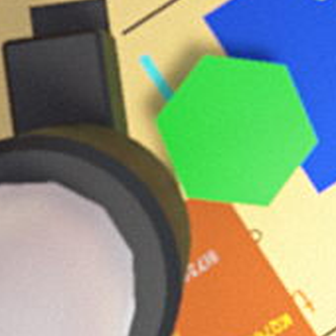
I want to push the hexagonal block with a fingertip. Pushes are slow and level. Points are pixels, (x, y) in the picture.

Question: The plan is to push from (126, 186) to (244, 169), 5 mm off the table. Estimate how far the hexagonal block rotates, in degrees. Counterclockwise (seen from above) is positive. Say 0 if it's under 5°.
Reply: 29
